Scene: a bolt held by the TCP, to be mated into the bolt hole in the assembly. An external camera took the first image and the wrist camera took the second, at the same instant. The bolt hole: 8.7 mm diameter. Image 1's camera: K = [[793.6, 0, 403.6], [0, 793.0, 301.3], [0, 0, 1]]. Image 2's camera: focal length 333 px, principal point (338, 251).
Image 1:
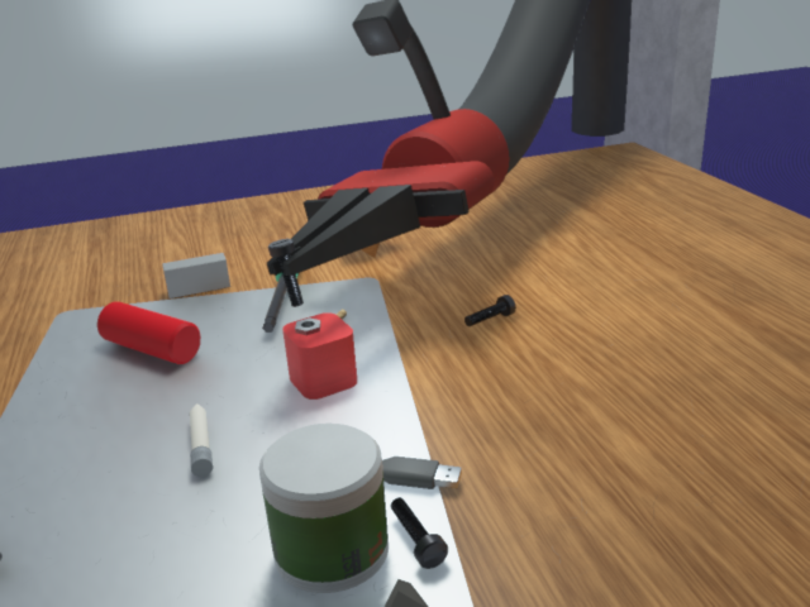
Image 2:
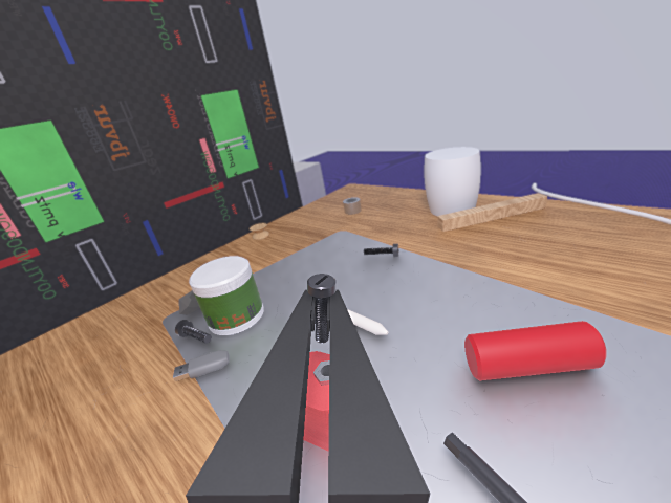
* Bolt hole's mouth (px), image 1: (307, 324)
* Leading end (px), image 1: (297, 304)
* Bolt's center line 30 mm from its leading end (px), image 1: (284, 257)
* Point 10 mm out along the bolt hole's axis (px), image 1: (306, 309)
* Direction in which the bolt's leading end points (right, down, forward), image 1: [0.21, 0.91, 0.35]
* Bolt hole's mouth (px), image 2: (327, 370)
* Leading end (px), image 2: (322, 338)
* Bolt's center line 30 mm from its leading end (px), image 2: (321, 295)
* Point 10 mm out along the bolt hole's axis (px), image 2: (324, 357)
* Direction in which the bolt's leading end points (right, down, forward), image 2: [-0.02, 0.89, 0.45]
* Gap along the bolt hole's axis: 17.1 mm
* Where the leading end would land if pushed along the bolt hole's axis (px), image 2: (327, 360)
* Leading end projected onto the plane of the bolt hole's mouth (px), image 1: (300, 329)

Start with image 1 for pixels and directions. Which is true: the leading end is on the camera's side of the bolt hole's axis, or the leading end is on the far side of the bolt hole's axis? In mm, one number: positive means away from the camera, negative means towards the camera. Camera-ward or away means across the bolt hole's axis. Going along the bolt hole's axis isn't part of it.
-6.0

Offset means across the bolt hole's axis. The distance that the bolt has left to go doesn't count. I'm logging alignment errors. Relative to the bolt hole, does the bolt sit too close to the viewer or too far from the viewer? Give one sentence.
It sits too close to the viewer.

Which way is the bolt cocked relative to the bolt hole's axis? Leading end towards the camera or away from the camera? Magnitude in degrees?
Towards, 7°

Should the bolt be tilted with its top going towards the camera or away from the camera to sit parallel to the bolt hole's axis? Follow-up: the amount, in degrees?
Towards, 7°
